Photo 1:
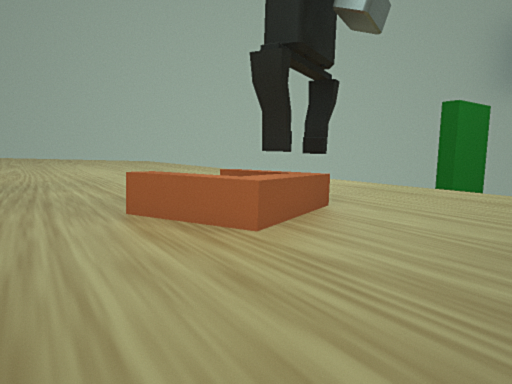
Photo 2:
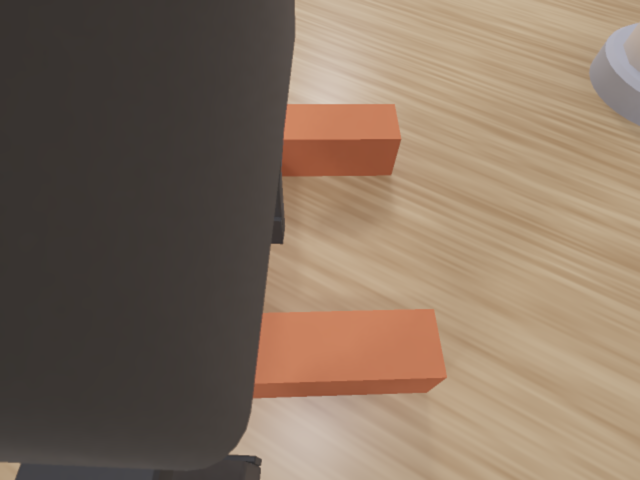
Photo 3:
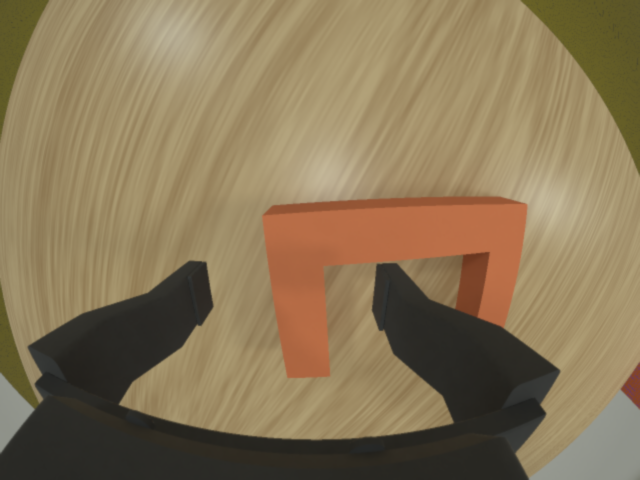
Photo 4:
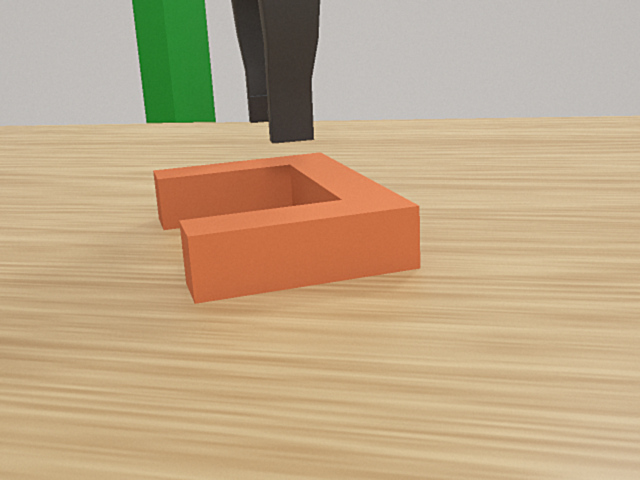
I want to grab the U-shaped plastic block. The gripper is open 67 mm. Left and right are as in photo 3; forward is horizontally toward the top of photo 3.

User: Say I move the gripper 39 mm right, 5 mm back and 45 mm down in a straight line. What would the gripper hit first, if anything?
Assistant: The U-shaped plastic block
